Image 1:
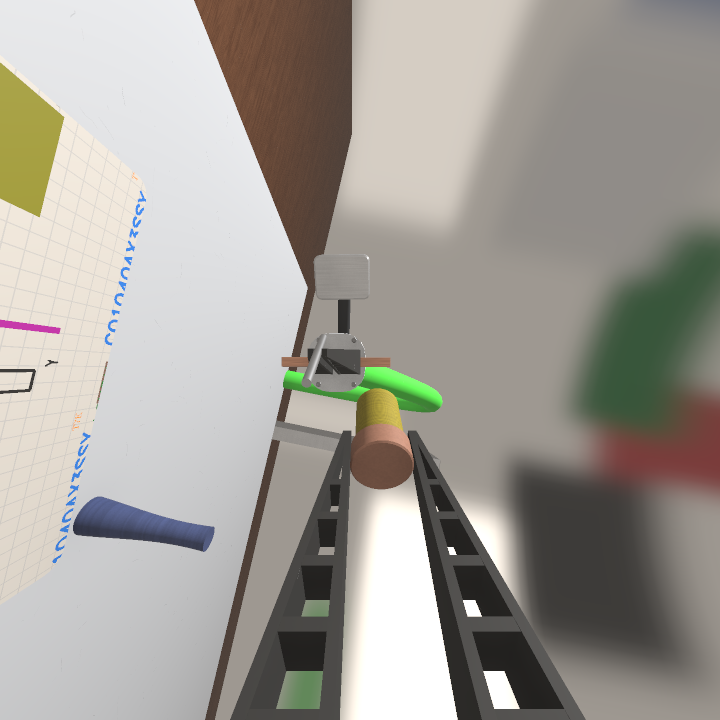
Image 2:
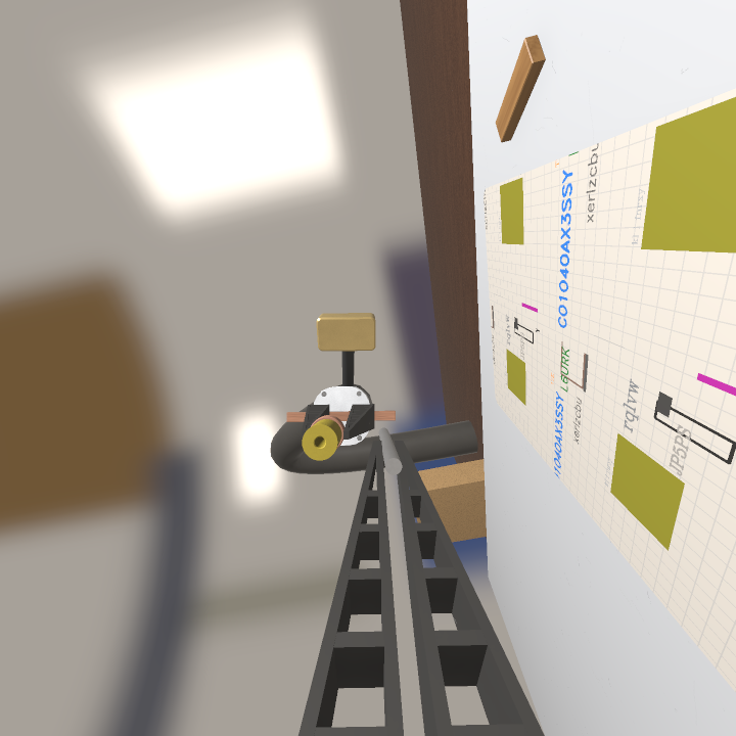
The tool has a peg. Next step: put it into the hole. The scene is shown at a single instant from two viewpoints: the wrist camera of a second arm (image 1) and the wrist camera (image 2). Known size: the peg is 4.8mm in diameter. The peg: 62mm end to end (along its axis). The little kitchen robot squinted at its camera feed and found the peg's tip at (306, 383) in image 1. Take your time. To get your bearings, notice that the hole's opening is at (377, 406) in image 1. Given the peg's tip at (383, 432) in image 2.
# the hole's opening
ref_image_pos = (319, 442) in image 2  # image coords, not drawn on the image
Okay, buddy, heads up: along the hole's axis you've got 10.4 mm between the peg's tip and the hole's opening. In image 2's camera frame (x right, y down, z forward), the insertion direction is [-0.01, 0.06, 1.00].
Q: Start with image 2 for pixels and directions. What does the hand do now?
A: Move the peg 33 mm to the left and 7 mm toward the bottom of the picture. Then guide it straight in.
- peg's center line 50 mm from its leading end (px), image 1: (320, 344)
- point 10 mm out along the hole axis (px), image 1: (376, 394)
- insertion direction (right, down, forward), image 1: [0.00, 0.41, -0.91]
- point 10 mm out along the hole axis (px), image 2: (316, 446)
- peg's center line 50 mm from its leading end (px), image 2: (390, 456)
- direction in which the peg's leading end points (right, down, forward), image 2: [0.00, 0.06, 1.00]
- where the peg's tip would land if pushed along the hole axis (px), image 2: (382, 429)
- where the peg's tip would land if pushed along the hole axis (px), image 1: (302, 394)
